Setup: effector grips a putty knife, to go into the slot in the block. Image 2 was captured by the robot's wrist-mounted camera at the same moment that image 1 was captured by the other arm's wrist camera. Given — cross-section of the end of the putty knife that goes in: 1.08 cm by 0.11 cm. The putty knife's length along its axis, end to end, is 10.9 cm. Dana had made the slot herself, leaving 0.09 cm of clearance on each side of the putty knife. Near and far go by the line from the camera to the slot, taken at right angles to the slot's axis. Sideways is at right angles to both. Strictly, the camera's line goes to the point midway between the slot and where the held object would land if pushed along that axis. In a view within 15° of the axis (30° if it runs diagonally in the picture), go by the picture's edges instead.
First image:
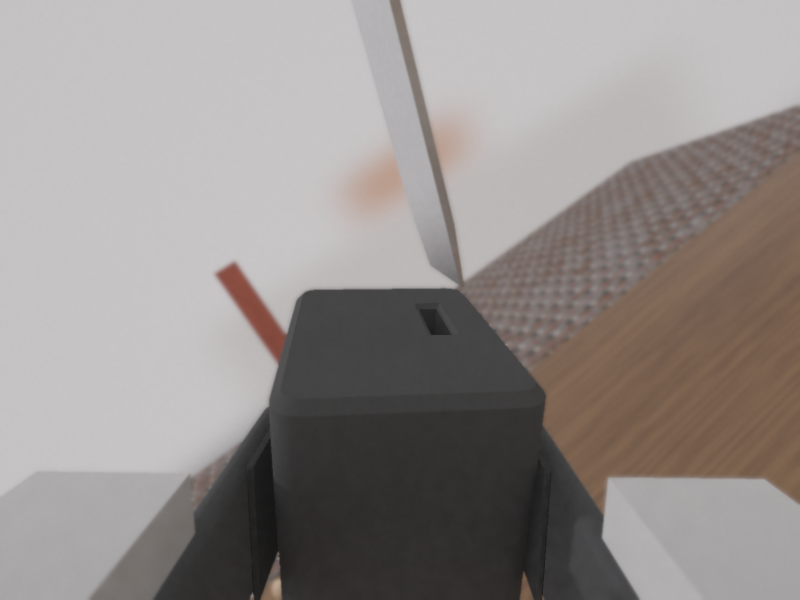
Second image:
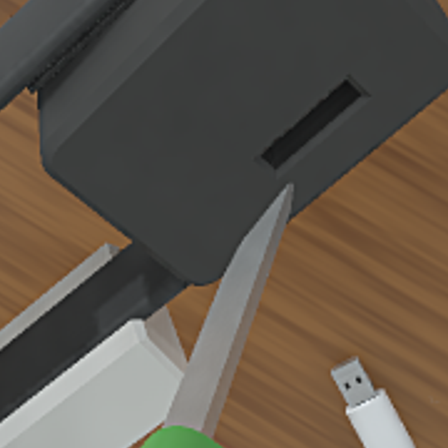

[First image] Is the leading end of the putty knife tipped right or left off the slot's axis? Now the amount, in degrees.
16° right

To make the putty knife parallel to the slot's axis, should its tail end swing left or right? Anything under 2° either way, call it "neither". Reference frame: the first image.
right

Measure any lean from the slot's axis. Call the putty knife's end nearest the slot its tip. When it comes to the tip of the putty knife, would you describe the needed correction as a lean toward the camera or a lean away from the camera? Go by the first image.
Toward

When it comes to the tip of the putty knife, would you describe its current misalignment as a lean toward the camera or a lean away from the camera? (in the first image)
Away

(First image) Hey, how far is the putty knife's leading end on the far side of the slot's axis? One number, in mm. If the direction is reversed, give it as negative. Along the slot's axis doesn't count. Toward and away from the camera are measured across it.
-7.9

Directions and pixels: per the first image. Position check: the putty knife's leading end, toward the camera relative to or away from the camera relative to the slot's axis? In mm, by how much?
7.9 mm toward

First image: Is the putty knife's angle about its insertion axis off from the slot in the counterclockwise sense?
Yes.

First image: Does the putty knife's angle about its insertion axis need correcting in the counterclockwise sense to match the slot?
No.

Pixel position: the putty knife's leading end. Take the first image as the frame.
(446, 274)

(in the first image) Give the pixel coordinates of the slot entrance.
(434, 317)

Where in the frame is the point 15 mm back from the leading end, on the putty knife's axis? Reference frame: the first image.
(416, 160)

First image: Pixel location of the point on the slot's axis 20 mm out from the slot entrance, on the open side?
(441, 180)

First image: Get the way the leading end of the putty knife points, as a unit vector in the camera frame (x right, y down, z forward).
[0.28, 0.85, 0.45]

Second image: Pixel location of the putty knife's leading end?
(267, 213)

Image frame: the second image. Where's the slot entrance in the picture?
(311, 129)

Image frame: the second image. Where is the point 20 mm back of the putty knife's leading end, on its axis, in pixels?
(236, 296)

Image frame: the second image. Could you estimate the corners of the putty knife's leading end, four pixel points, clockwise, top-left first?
(289, 182), (293, 184), (245, 244), (241, 241)

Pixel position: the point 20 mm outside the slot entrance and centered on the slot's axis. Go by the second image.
(347, 224)

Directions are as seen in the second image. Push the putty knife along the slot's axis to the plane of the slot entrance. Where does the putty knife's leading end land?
(255, 173)

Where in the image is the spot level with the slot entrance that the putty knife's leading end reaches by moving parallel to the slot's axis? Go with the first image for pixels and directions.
(442, 337)
